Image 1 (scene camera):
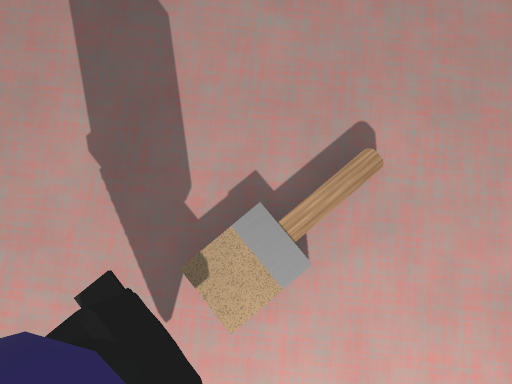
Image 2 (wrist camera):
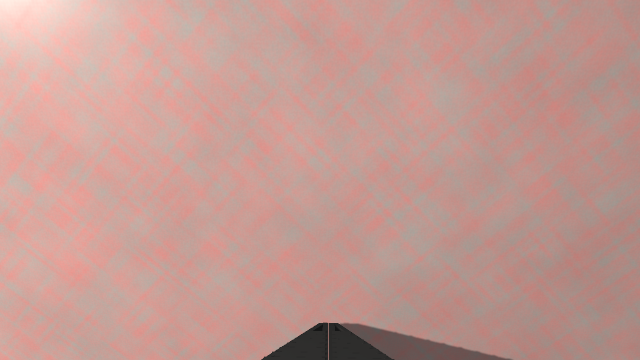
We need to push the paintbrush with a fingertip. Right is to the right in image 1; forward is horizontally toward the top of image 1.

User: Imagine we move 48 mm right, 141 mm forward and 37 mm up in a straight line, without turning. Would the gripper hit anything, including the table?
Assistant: No.
